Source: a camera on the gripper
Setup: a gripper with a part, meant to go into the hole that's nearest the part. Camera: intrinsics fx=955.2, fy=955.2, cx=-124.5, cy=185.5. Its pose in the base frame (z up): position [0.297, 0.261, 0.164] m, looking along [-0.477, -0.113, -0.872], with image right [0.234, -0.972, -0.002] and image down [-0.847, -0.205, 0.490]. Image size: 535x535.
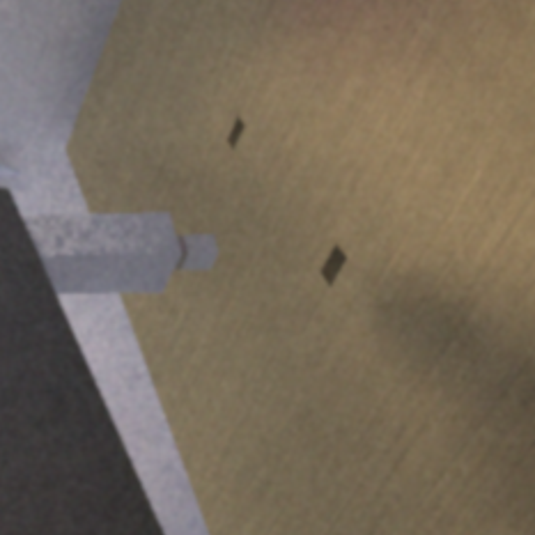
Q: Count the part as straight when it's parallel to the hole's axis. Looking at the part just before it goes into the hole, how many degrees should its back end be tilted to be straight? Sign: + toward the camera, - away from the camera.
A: +7°
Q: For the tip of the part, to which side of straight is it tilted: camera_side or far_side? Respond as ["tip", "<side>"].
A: ["tip", "camera_side"]
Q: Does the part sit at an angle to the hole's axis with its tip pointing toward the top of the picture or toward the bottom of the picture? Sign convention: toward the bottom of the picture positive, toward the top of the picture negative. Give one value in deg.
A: -13
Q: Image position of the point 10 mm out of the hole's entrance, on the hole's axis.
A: (251, 247)
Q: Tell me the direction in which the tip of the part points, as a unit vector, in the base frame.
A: [0.26, -0.97, 0.00]
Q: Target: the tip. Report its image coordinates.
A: (212, 251)
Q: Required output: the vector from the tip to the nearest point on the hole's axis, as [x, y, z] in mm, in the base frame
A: [4.0, 0.0, 4.5]
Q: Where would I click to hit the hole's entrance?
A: (333, 265)
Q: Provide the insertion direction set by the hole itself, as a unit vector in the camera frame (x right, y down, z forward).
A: [0.97, 0.20, 0.11]
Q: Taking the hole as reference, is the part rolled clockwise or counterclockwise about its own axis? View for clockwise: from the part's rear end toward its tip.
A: Clockwise
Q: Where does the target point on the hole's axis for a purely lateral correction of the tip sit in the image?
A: (238, 245)
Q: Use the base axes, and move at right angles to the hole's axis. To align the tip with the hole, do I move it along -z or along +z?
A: +z
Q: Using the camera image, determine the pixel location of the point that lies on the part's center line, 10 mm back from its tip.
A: (127, 253)
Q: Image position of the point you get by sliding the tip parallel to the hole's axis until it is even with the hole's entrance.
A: (302, 270)
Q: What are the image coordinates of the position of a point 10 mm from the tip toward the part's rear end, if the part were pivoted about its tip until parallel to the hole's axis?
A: (132, 235)
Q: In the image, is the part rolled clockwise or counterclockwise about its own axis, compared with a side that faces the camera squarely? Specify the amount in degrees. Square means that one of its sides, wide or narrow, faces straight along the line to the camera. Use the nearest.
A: Can't tell exactly from this view: probably between 10° counterclockwise and 39° counterclockwise. A closer look or another angle would help.
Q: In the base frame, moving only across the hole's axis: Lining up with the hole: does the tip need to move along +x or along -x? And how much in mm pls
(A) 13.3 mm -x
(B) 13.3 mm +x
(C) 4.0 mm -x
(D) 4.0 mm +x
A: D
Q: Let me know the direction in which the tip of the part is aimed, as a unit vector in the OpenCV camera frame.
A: [1.00, -0.02, -0.01]
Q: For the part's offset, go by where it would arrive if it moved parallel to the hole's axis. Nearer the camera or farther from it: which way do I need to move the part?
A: Nearer the camera.
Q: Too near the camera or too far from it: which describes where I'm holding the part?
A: Too far from it.
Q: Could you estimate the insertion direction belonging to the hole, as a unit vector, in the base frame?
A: [0.00, -1.00, 0.00]
